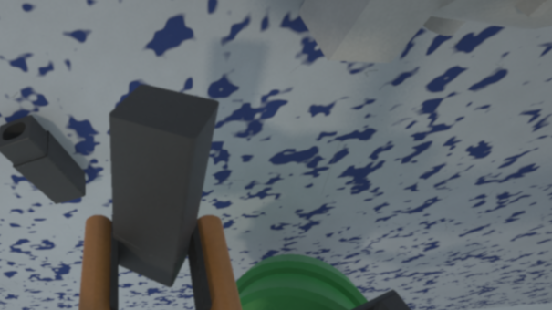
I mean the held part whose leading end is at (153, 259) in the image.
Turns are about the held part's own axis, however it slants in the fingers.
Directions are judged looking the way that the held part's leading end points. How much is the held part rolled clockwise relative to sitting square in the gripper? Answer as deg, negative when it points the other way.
28

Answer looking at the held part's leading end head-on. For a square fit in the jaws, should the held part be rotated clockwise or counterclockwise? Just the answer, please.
Clockwise

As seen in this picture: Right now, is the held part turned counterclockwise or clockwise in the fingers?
Clockwise

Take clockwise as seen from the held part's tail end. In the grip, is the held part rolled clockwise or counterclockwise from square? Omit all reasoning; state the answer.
Clockwise

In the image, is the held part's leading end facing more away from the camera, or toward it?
Away
